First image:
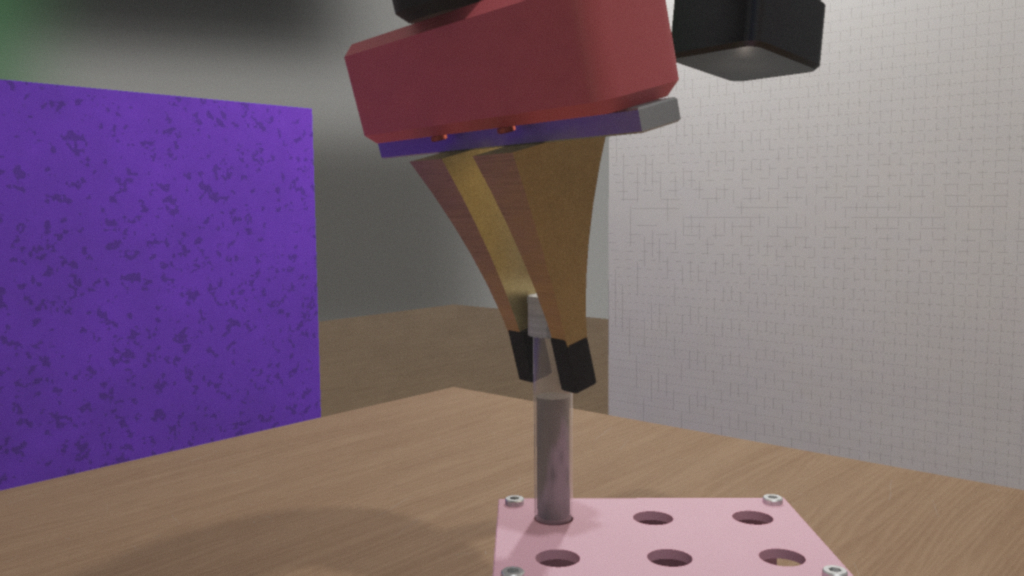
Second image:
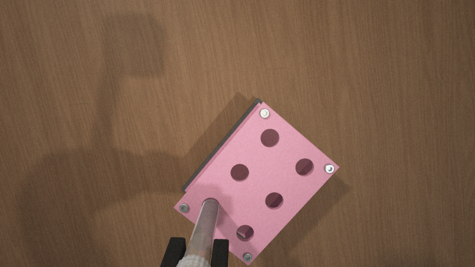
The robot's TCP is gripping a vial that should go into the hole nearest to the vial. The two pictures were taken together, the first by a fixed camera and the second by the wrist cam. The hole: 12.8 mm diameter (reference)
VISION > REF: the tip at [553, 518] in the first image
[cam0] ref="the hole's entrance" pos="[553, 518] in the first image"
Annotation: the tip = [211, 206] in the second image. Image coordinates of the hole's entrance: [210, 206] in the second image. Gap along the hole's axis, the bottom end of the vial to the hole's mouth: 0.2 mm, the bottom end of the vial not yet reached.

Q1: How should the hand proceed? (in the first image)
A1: It's lined up and straight, so guide it straight in.
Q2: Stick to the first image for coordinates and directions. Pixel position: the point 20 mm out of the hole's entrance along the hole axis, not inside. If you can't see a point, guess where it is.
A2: [553, 457]
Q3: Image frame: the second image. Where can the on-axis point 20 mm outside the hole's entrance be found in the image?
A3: [206, 221]
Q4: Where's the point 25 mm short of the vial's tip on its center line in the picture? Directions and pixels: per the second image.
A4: [205, 226]
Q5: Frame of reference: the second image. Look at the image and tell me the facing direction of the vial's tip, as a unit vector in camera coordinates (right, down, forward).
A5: [0.00, -0.13, 0.99]
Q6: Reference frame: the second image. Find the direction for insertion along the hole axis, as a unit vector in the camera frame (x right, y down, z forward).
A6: [0.00, -0.12, 0.99]
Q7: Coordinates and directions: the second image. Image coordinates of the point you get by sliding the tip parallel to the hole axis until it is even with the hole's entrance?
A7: [211, 206]
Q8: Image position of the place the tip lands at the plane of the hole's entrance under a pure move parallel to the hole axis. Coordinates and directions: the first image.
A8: [553, 518]
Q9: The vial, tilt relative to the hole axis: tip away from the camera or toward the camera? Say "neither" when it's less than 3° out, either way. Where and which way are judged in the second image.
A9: neither
